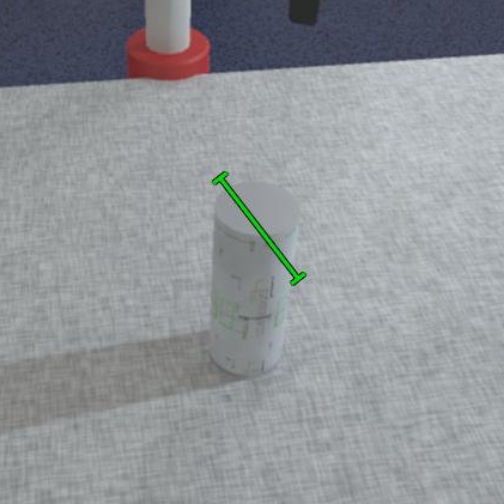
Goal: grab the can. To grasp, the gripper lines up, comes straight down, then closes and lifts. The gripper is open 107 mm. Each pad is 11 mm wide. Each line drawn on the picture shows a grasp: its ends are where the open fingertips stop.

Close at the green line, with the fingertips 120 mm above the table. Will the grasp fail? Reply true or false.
false
